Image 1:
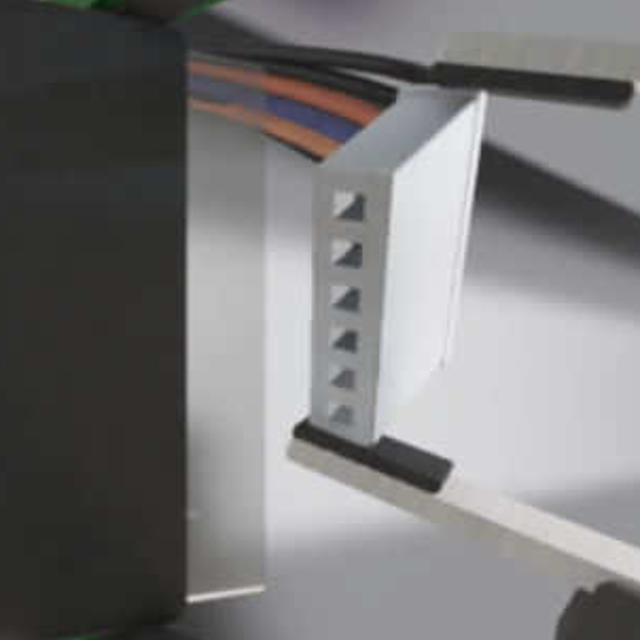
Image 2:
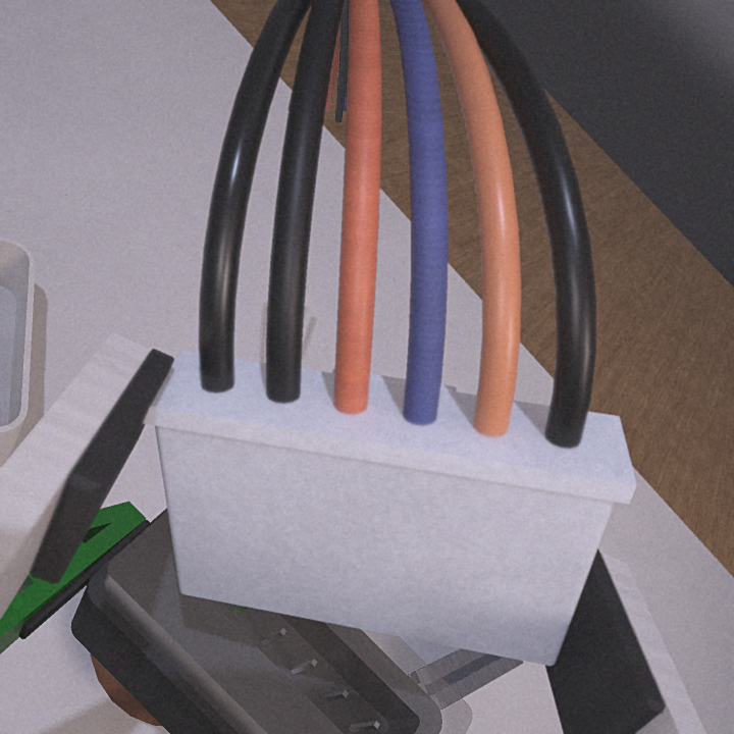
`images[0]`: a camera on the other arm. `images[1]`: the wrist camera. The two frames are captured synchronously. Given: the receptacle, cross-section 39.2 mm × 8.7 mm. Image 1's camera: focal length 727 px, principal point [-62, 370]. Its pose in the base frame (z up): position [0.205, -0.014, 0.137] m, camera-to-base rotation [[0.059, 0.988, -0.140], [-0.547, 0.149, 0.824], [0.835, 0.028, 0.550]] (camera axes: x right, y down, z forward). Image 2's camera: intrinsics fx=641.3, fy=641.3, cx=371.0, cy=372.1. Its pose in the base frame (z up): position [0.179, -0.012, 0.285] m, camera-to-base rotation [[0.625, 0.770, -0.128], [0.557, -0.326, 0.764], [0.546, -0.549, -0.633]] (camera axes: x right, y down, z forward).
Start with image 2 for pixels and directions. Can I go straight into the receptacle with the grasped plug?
No. Swing the grasped plug's back end 32° down in the image and 8° farther from the camera, pivoting on its leading end. Roll it 21° clockwise, as seen from its back end. Shift the grasped plug 2 mm down in the image and 1 mm farther from the camera. Then slide it straight in.
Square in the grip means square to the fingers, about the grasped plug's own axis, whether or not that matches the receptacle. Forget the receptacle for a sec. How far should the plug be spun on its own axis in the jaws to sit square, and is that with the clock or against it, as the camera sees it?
8 degrees against the clock
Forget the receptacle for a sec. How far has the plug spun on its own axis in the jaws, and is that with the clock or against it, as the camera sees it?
8 degrees with the clock
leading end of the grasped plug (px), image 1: [344, 319]
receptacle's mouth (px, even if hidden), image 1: [187, 333]
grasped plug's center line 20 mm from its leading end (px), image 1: [414, 247]
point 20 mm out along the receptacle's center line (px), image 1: [317, 336]
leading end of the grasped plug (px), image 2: [367, 596]
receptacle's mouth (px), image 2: [302, 645]
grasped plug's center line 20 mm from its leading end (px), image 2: [381, 451]
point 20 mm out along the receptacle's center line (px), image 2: [365, 617]
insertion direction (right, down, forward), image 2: [-0.43, 0.48, 0.76]
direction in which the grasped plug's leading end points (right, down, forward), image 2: [-0.06, 0.84, 0.54]
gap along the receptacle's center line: 24 mm
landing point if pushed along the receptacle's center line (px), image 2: [290, 634]
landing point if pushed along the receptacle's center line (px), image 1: [188, 313]
